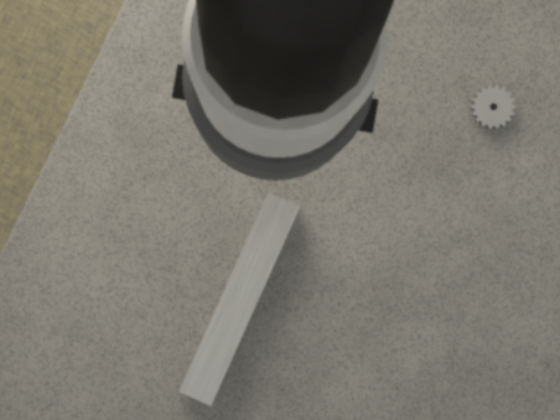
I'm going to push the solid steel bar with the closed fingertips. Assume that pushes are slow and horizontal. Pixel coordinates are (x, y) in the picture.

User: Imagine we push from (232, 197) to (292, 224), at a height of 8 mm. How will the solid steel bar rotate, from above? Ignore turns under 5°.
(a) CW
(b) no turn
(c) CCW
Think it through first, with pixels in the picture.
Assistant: In the picture, it goes mostly right.
The center of mass is at (239, 297).
The push's line passes above the center of mass.
Pushing right, above the center of mass, turns it clockwise.
Answer: a
